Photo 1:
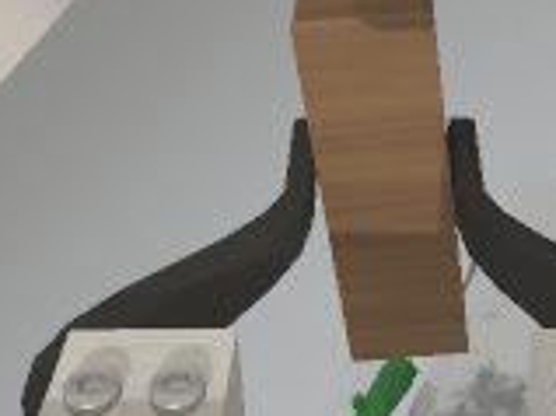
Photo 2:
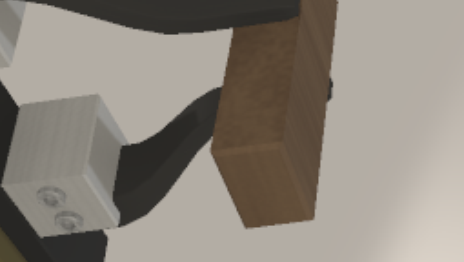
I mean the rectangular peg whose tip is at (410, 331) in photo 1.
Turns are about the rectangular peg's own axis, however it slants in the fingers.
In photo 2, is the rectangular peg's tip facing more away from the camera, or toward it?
toward
